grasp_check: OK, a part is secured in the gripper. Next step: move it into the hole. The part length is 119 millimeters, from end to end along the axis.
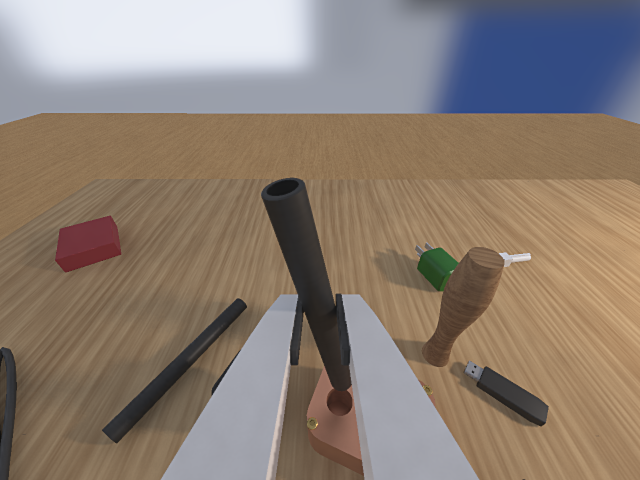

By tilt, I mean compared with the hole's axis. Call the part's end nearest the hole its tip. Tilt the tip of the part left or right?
Left
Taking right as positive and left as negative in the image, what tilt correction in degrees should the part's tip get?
-10.8°
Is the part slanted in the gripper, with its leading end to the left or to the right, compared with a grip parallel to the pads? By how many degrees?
right, 10.9°
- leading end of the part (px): (341, 378)
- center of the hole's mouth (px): (339, 401)
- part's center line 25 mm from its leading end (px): (334, 356)
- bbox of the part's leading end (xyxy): [330, 367, 353, 391]
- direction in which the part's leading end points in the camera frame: [0.19, 0.77, 0.60]
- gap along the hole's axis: 25.7 mm
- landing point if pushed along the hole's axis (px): (339, 397)
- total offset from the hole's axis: 1.7 mm
